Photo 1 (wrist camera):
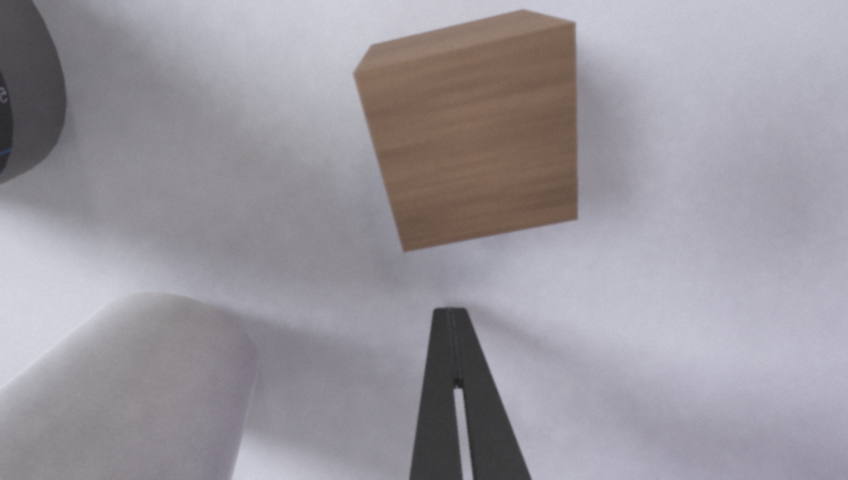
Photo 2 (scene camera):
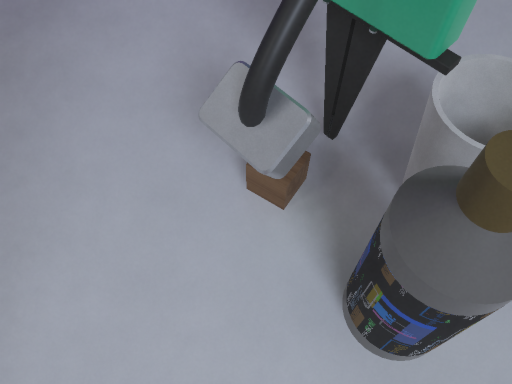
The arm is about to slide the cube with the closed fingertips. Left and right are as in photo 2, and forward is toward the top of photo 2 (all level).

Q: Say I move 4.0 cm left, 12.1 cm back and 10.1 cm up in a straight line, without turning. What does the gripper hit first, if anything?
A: Nothing
